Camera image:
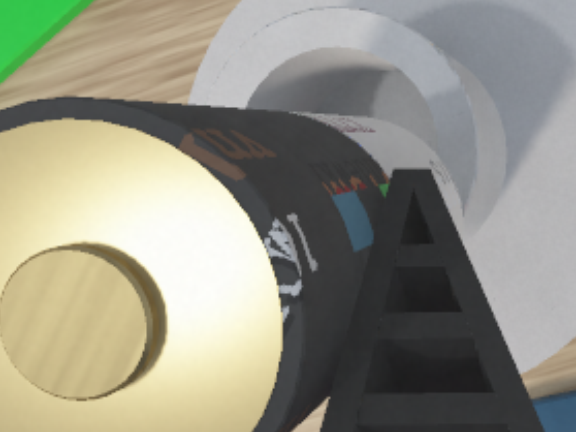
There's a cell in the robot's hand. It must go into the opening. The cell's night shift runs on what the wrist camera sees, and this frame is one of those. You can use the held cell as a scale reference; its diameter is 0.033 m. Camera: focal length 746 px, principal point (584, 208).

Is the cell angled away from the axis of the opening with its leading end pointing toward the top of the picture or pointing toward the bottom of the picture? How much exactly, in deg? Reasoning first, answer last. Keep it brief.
Leading end at (358, 223)
50 mm back along its center line: (171, 289)
If it were straight, that would be at (168, 260)
The difference has a component of 29.5 px toward the bottom of the picture
At about 11.24 px/mm, that's 29.5 / 11.24 = 2.6 mm
Its tail end leans asin(2.6 / 50) = 3° that way, so its leading end points toward the top of the picture
So: up, 3 deg
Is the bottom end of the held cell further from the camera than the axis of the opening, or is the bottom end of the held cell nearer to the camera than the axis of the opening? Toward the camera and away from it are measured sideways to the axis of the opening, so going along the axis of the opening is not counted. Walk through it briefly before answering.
Leading end at (358, 223), opening at (337, 149)
Gap along the axis ≈ 12.0 mm
Pushed straight in, it lands at (382, 218)
Its miss has a component of 41.3 px nearer to the camera
Scale that way ≈ 5.77 px/mm
Offset = 41.3 / 5.77 = 7.2 mm
So: nearer
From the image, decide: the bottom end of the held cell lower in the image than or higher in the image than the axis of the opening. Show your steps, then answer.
Leading end at (358, 223), opening at (337, 149)
Gap along the axis ≈ 12.0 mm
Pushed straight in, it lands at (382, 218)
Its miss has a component of 70.9 px toward the bottom of the picture
Scale that way ≈ 5.85 px/mm
Offset = 70.9 / 5.85 = 12.1 mm
So: lower
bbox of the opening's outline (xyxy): [238, 47, 437, 250]
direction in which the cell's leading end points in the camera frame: [0.03, -0.10, 0.99]
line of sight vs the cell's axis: 20 deg
